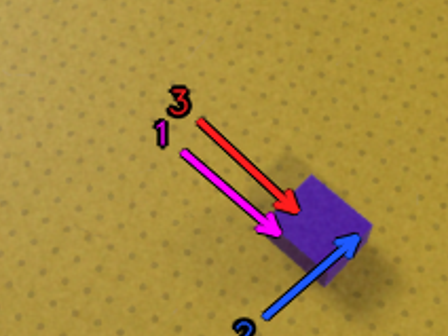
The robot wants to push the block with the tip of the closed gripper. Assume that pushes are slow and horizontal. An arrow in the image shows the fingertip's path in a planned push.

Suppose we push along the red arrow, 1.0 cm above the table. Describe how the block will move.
It slides along with almost no turn.
